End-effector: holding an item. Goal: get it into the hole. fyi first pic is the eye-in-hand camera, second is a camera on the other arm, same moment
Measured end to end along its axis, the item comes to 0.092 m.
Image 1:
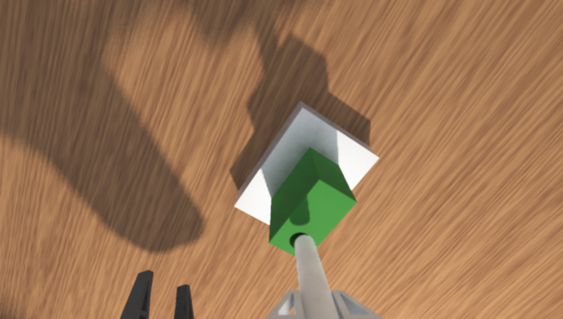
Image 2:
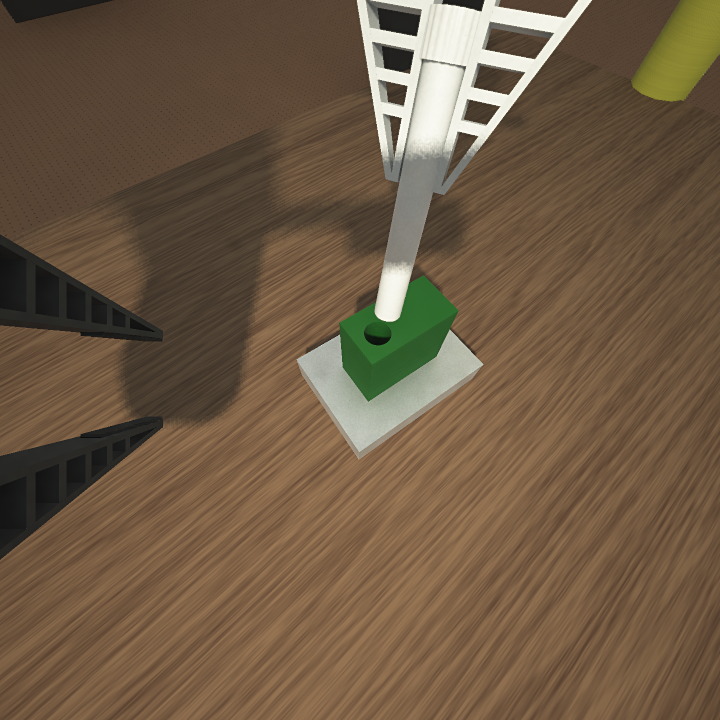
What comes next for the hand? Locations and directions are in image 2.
Swing the item's back end 4° to the left and 20° nearer to the camera, pivoting on its tip. Shift the item 3 mm to the left and 5 mm nearer to the camera. Then push it straight in.

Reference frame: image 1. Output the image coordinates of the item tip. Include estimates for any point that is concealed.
(304, 244)

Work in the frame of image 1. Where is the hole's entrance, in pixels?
(299, 240)

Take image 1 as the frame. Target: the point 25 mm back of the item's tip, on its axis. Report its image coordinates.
(308, 264)

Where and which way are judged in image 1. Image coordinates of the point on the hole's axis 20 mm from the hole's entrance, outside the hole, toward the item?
(302, 266)

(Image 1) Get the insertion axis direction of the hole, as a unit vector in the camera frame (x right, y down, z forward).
[-0.01, -0.39, 0.92]

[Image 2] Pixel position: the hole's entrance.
(377, 333)

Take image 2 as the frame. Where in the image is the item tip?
(386, 314)

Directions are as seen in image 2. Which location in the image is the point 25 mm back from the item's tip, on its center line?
(399, 262)

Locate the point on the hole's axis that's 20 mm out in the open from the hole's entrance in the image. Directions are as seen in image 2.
(380, 307)

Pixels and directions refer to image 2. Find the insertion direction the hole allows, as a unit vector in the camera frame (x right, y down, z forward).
[-0.01, 0.45, 0.89]

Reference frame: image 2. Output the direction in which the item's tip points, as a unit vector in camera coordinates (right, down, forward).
[-0.13, 0.72, 0.68]

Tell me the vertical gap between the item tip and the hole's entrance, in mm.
9 mm

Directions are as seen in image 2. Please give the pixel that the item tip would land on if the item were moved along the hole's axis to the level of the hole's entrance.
(385, 325)

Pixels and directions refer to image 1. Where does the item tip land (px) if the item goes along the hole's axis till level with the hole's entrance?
(303, 233)
